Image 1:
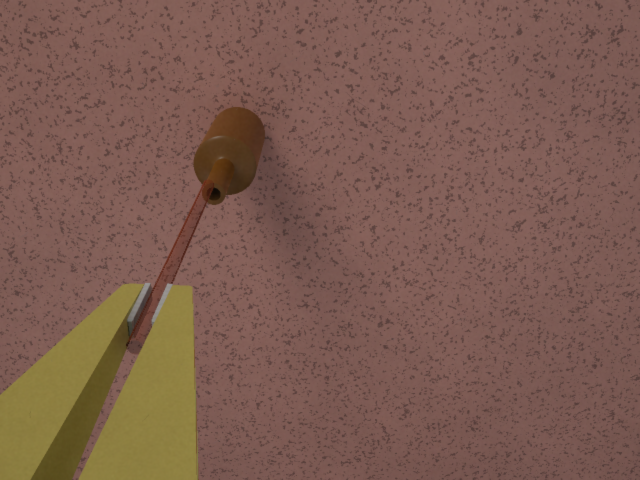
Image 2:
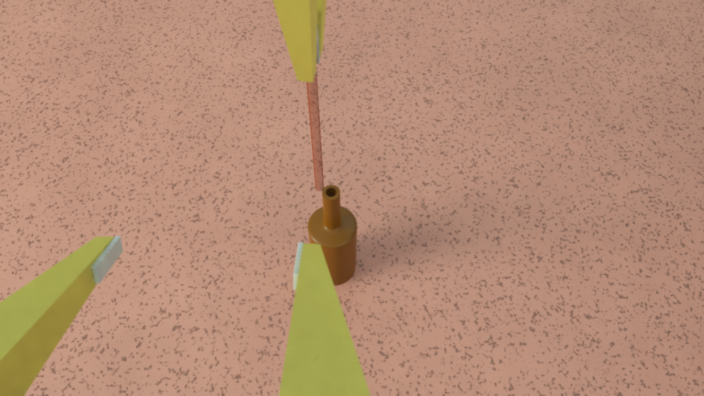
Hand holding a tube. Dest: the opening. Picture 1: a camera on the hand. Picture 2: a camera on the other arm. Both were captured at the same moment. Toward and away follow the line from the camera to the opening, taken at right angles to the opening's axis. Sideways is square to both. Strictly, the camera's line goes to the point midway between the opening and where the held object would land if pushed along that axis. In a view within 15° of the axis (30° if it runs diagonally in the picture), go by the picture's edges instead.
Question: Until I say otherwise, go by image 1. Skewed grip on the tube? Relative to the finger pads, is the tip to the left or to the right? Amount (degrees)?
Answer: 0.2° right

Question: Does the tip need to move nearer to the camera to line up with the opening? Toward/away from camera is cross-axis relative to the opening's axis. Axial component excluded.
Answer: No

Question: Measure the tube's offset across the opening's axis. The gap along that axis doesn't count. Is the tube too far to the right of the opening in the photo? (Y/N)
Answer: N

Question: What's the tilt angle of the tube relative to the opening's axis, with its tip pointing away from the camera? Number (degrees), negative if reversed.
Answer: -0.1
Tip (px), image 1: [208, 184]
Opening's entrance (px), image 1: [213, 194]
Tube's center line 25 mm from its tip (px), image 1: [197, 209]
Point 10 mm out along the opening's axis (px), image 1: [209, 203]
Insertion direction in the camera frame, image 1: [-0.01, -0.44, 0.90]
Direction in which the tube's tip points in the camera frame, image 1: [-0.01, -0.44, 0.90]
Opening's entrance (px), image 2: [331, 192]
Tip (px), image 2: [319, 187]
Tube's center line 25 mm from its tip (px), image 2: [317, 158]
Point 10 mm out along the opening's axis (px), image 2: [330, 181]
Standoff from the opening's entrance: 4.3 mm
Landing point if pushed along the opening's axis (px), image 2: [320, 192]
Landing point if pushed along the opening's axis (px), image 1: [210, 180]
